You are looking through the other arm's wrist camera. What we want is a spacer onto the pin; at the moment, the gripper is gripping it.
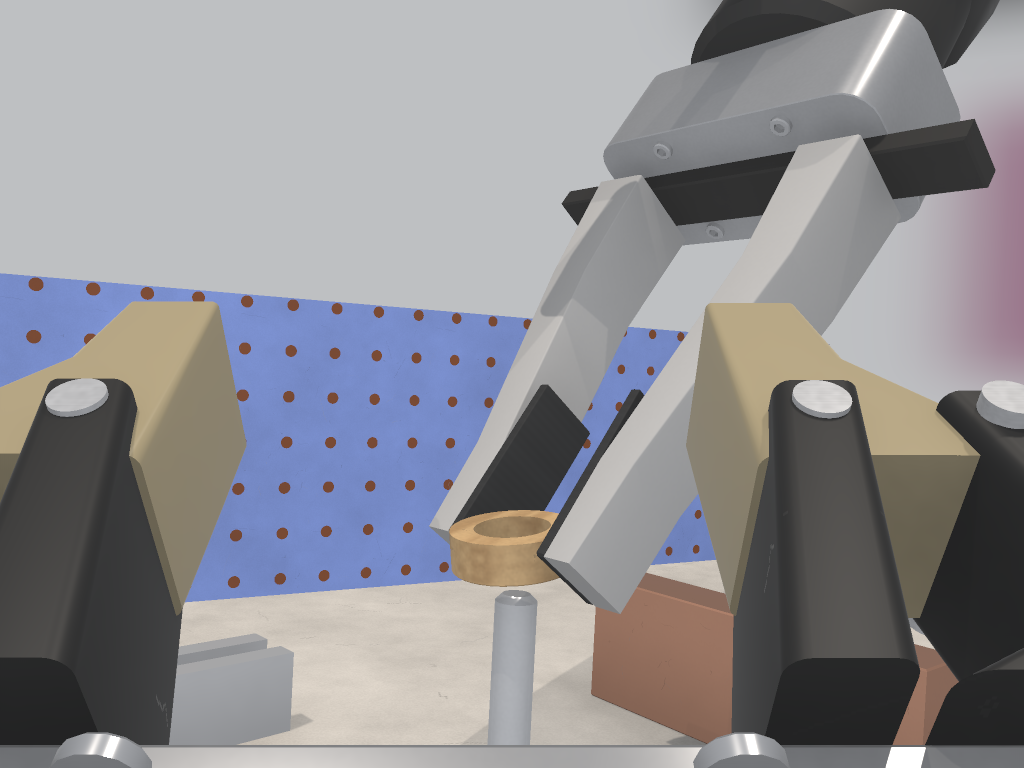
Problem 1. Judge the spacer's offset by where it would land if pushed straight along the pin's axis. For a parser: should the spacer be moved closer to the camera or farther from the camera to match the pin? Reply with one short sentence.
It should be moved closer to the camera.
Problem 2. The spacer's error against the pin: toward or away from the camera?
Away
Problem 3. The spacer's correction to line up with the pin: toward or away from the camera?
Toward
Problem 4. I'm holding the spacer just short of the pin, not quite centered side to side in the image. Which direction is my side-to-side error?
Leftward.
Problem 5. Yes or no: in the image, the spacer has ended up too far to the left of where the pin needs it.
Yes
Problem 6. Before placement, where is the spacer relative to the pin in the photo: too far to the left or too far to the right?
It's too far to the left.
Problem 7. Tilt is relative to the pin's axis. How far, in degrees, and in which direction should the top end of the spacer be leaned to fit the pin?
6.0° to the right
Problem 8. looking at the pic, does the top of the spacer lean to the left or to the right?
left
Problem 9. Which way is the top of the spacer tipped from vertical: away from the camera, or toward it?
toward
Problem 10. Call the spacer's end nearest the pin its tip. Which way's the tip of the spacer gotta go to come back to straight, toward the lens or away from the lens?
Toward
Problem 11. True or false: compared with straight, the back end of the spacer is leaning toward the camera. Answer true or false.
true
